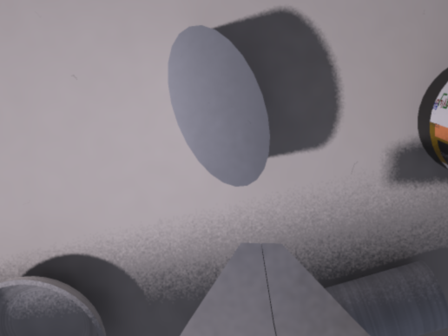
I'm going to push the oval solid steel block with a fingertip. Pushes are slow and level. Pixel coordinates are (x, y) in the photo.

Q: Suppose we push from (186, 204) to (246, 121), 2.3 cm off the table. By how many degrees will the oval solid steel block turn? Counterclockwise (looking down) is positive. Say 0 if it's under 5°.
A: 44
